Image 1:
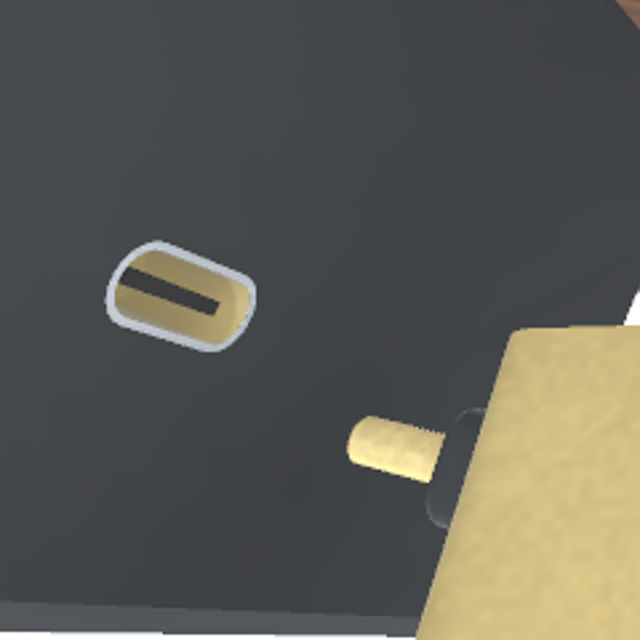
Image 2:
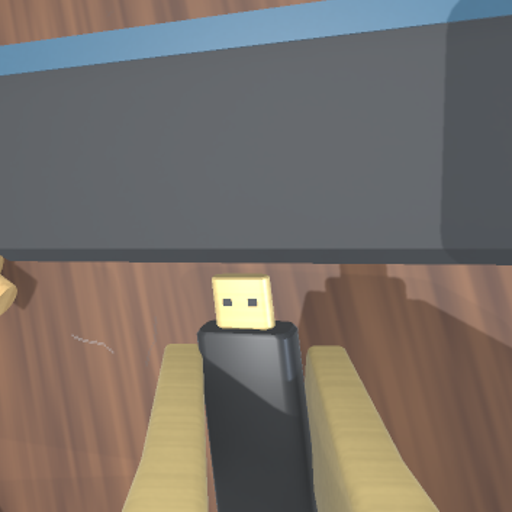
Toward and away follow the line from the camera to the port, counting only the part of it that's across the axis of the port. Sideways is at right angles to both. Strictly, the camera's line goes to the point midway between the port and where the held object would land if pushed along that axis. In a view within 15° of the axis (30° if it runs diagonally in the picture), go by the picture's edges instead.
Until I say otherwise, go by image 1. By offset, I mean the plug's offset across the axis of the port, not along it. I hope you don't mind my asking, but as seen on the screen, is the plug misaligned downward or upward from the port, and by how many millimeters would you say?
Downward, 2.8 mm
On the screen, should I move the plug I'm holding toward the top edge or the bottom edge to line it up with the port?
top
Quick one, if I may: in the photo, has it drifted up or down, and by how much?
Down, 2.8 mm
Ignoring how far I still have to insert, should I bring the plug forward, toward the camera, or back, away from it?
I should bring it forward.
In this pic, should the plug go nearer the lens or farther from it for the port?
Nearer
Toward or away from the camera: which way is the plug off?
Away from the camera
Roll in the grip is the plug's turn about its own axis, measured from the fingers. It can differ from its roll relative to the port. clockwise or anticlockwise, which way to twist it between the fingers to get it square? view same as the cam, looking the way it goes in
clockwise
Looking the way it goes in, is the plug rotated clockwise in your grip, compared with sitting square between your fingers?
No
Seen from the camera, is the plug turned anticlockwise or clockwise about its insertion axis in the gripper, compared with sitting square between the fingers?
Anticlockwise
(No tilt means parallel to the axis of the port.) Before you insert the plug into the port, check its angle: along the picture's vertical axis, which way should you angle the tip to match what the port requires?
Up
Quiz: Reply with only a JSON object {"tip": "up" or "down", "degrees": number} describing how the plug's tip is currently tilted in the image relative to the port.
{"tip": "down", "degrees": 6}
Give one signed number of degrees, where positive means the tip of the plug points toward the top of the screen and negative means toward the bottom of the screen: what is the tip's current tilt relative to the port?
-6
